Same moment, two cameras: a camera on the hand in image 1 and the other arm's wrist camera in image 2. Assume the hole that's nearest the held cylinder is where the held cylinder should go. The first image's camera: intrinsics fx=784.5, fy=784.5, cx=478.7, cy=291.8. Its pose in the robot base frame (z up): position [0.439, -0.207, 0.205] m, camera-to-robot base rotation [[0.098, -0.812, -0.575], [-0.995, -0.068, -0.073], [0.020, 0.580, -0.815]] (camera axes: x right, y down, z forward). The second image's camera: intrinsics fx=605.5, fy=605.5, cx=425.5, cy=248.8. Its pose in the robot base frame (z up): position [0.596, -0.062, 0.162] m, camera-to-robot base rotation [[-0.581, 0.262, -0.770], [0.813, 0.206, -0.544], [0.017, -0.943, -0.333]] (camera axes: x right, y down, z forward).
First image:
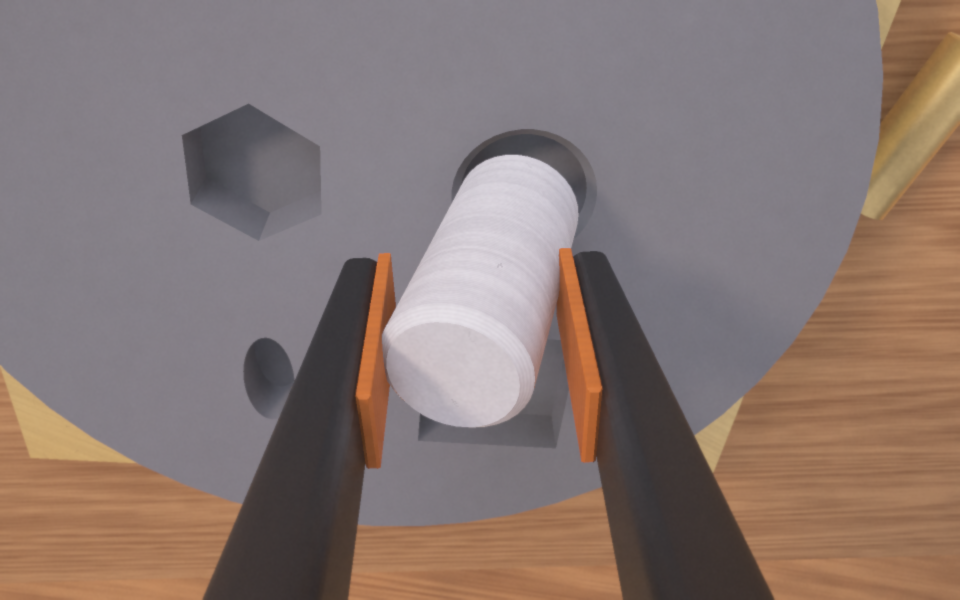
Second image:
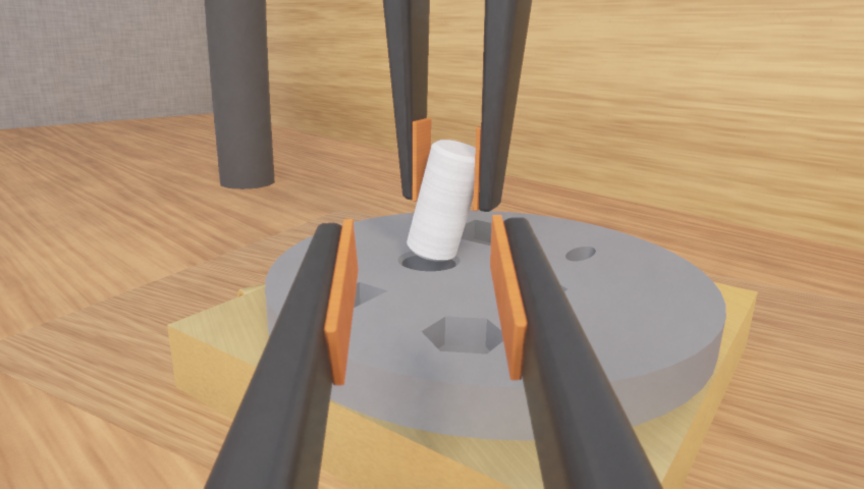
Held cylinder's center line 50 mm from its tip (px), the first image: (459, 357)
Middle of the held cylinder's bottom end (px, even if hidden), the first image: (519, 206)
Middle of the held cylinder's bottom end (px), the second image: (430, 250)
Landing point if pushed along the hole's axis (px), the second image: (430, 261)
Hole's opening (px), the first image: (524, 197)
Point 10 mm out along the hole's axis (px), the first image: (527, 220)
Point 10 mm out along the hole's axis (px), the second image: (429, 241)
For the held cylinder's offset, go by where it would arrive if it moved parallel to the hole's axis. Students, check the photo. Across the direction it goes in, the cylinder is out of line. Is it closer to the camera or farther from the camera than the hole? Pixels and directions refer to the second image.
Closer
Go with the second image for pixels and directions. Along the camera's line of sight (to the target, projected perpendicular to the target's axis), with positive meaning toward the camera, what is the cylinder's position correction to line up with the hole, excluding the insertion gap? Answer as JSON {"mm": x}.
{"mm": -1.5}
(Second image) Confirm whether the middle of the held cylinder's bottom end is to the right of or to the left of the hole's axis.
Right
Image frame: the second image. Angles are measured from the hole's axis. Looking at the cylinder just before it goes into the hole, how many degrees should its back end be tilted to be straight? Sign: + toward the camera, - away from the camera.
-6.6°
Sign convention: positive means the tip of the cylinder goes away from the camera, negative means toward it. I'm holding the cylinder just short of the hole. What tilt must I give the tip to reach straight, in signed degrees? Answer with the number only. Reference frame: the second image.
-6.6
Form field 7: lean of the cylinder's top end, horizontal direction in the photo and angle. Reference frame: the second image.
Right, 13.0°
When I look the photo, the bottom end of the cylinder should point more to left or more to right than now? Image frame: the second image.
right
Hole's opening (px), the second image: (428, 260)
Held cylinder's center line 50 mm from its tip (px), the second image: (456, 157)
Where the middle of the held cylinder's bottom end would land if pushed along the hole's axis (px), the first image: (517, 193)
